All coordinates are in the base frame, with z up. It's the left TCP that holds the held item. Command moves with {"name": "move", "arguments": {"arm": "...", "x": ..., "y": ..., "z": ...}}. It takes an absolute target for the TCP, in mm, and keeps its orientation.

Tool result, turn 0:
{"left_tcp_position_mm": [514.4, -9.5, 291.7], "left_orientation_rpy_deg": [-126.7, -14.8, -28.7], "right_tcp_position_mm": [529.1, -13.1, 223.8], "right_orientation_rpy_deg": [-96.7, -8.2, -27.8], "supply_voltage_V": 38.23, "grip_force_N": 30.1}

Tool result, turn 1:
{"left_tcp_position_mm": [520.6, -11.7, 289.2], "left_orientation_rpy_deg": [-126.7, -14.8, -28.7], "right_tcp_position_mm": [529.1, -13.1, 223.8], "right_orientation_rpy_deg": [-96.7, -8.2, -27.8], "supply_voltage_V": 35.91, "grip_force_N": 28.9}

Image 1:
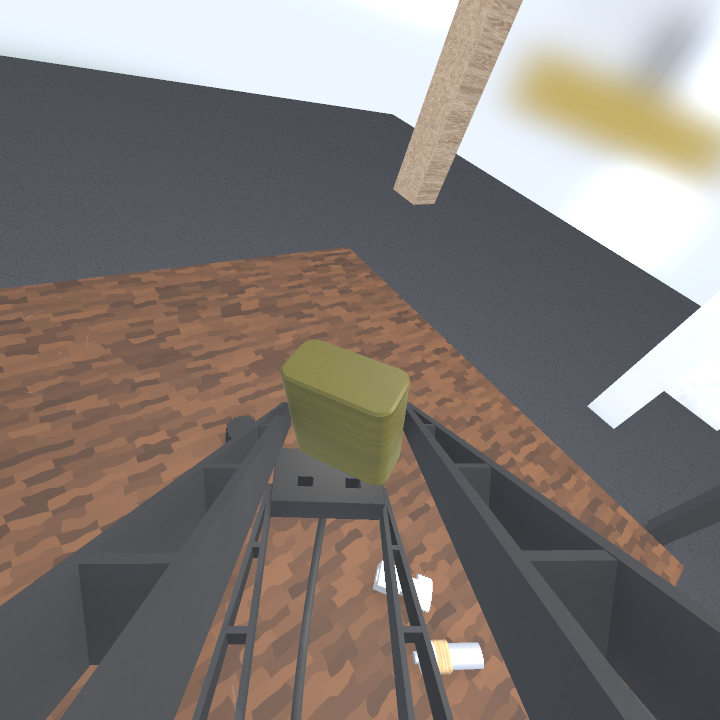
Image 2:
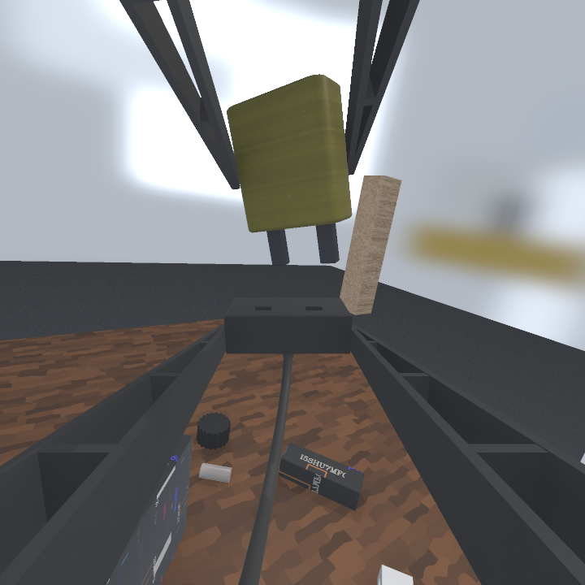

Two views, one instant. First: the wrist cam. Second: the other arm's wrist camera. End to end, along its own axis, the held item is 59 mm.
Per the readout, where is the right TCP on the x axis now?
529.1
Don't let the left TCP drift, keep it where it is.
{"name": "move", "arguments": {"arm": "left", "x": 520.6, "y": -11.7, "z": 289.2}}
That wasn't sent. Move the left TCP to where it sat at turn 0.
{"name": "move", "arguments": {"arm": "left", "x": 514.4, "y": -9.5, "z": 291.7}}
